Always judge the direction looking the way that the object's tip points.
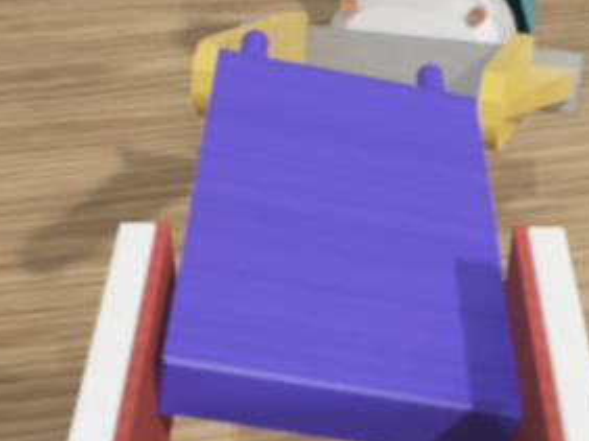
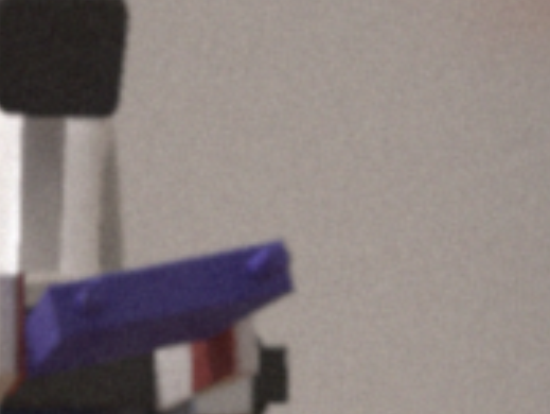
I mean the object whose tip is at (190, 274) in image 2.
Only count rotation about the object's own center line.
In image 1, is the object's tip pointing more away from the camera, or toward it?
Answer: away

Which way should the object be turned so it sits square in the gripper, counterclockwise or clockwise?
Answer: counterclockwise
